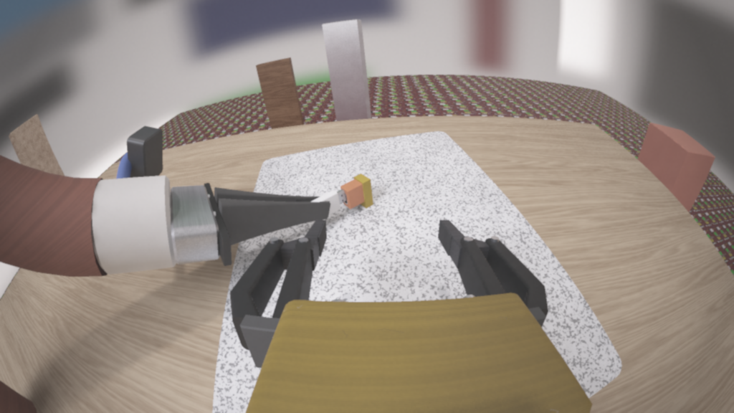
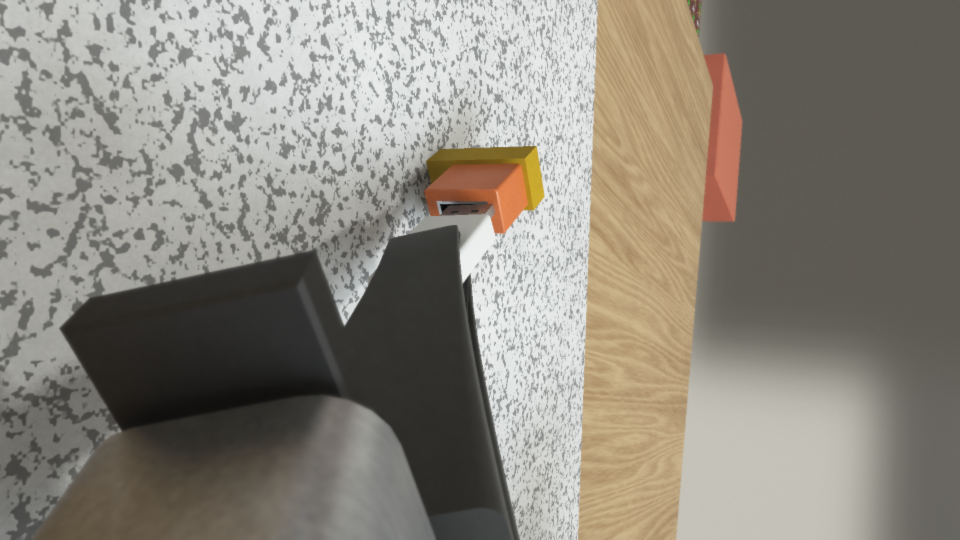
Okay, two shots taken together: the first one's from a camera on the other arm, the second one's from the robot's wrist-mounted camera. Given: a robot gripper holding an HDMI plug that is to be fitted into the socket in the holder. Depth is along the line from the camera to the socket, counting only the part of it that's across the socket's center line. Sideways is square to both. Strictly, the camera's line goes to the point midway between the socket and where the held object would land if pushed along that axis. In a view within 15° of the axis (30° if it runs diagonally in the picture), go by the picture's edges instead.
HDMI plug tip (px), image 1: [344, 195]
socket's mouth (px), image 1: [345, 197]
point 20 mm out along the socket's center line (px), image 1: [328, 206]
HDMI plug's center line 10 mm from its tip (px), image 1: [336, 199]
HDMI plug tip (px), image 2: [472, 211]
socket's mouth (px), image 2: [463, 211]
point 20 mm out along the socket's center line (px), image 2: [431, 245]
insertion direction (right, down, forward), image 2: [0.41, -0.50, 0.76]
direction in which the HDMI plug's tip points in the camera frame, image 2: [0.38, -0.54, 0.75]
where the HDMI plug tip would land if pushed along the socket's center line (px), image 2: [473, 211]
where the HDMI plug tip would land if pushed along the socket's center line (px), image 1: [344, 195]
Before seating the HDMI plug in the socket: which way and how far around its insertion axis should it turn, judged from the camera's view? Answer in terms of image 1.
clockwise 2°
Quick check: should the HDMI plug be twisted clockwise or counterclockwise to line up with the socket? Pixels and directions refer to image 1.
clockwise
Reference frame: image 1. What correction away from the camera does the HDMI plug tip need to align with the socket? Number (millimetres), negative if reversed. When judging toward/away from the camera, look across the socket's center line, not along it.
1.7
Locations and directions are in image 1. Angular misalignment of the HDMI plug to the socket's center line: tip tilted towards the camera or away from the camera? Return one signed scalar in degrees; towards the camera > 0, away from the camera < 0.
-2
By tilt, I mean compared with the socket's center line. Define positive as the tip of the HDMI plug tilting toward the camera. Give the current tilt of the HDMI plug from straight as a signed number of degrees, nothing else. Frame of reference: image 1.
-2
